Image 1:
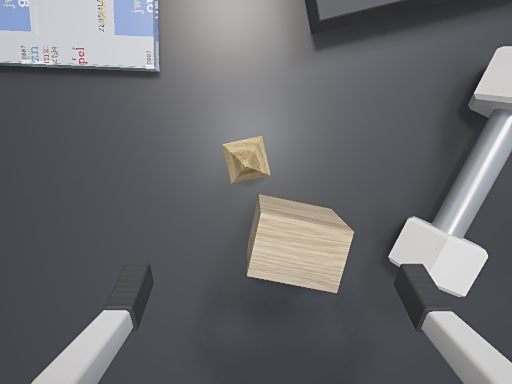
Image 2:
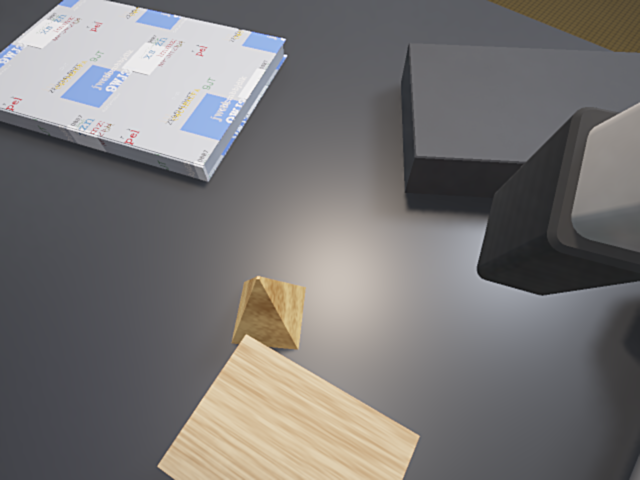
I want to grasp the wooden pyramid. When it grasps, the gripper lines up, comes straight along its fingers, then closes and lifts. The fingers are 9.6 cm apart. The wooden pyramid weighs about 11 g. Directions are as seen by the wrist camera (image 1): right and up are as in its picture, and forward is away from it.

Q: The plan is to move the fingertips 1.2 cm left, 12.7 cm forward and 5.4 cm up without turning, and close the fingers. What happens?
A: It's held firmly, and lifts cleanly.

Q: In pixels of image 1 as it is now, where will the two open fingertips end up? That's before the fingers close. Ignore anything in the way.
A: (188, 163) and (310, 165)

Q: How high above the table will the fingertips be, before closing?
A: 2.6 cm

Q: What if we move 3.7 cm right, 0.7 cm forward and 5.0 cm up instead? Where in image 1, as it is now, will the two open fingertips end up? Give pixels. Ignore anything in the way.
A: (246, 146) and (477, 149)

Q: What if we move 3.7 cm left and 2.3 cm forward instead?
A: (87, 260) and (295, 262)

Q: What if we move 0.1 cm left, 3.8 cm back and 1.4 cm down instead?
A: (104, 358) and (450, 358)
